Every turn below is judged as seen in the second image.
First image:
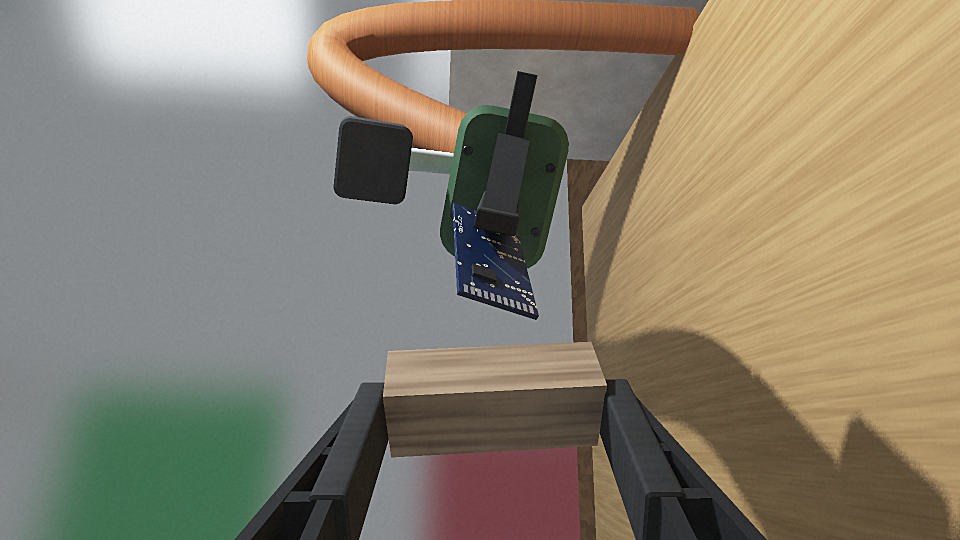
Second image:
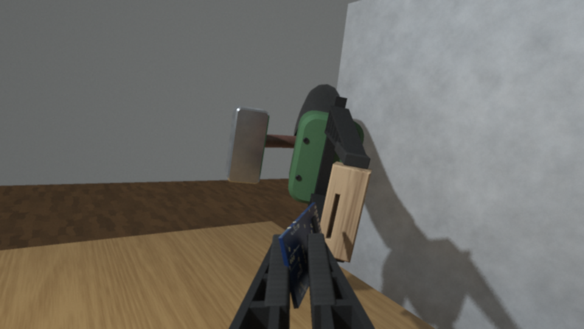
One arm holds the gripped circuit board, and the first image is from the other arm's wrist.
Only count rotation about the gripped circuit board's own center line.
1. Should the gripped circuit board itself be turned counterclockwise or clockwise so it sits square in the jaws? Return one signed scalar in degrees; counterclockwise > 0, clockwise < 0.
-11
